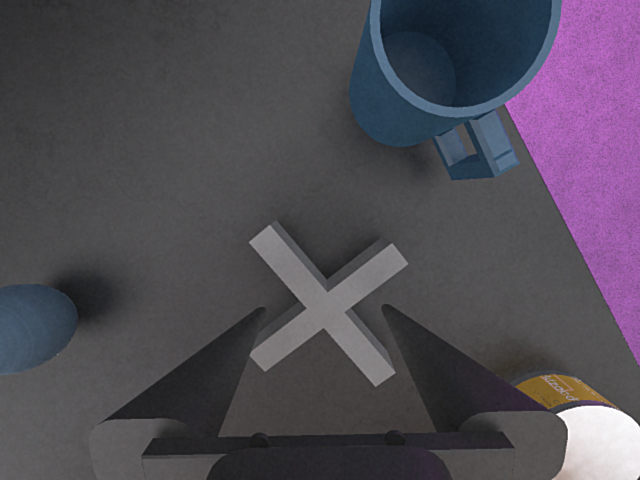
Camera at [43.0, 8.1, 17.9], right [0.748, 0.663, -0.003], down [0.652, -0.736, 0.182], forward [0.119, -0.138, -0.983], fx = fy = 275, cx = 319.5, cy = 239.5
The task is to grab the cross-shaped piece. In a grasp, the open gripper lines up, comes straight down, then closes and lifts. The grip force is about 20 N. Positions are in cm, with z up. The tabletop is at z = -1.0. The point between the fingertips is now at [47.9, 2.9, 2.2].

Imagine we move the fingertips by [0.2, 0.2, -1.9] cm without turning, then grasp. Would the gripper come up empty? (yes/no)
no

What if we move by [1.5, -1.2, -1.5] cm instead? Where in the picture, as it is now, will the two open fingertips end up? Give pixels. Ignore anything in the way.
[276, 326] and [379, 324]

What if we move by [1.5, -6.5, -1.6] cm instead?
[229, 377] and [328, 375]
